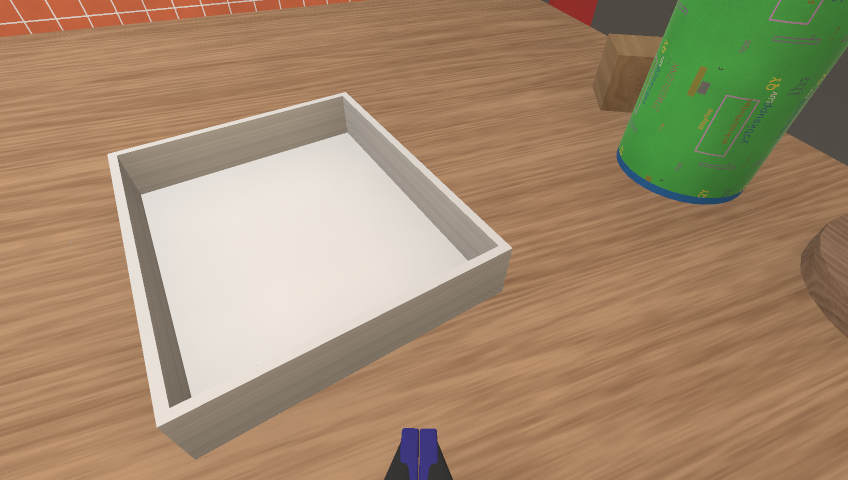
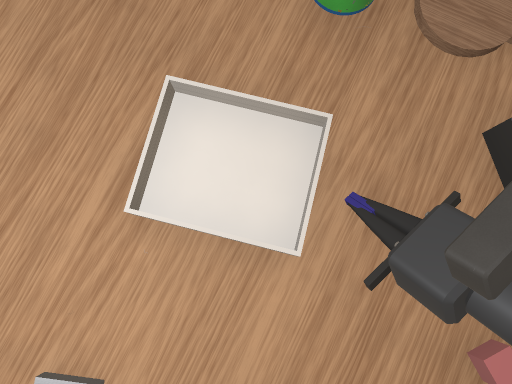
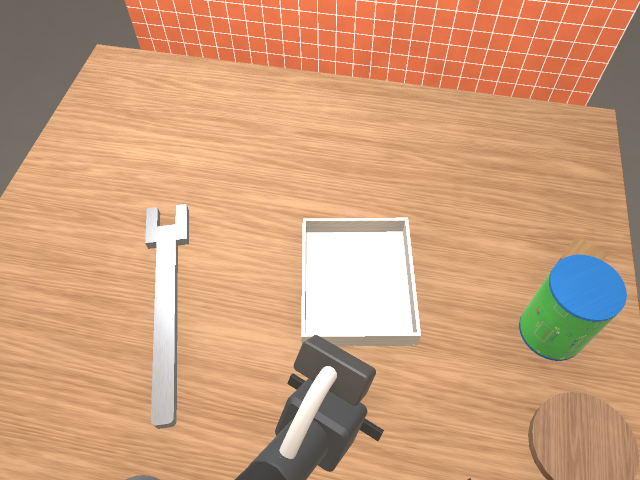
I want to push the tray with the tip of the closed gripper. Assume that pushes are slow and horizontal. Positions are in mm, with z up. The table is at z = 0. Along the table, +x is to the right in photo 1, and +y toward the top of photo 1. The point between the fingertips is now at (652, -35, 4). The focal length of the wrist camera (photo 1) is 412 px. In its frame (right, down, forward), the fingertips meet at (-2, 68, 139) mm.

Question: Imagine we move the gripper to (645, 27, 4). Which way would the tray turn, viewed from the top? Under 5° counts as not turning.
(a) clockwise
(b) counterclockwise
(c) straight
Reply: b
